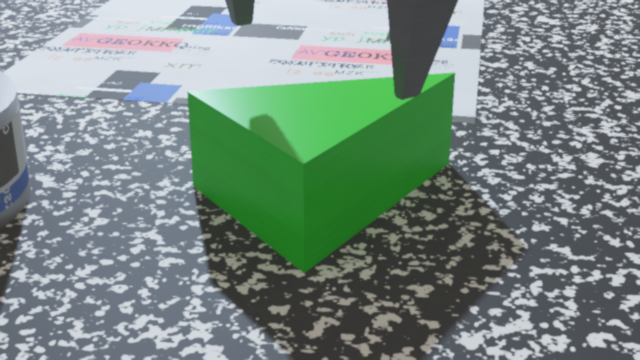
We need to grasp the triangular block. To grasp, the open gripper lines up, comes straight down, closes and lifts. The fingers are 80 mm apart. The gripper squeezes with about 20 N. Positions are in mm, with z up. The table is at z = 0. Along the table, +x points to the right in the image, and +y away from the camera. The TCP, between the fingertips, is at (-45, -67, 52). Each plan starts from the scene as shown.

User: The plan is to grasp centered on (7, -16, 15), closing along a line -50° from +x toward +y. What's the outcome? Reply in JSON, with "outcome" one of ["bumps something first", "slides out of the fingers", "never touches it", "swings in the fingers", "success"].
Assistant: {"outcome": "never touches it"}

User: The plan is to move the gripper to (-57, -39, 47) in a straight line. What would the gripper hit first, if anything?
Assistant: Nothing

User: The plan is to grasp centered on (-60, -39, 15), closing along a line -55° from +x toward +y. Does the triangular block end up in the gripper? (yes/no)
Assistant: no

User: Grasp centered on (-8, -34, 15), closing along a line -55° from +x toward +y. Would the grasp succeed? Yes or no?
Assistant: Yes

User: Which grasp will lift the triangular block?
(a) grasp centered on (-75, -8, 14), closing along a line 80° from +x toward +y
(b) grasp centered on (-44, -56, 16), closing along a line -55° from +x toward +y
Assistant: (b)
